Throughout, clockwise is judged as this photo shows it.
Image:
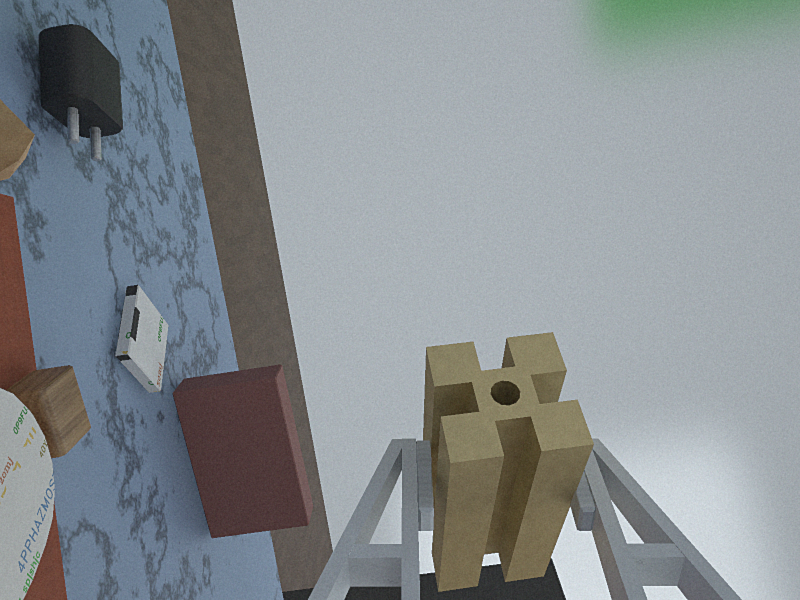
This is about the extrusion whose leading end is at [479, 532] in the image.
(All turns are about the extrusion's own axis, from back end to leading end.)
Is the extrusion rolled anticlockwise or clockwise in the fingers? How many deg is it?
Anticlockwise, 8°
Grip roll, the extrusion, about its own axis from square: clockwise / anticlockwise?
Anticlockwise
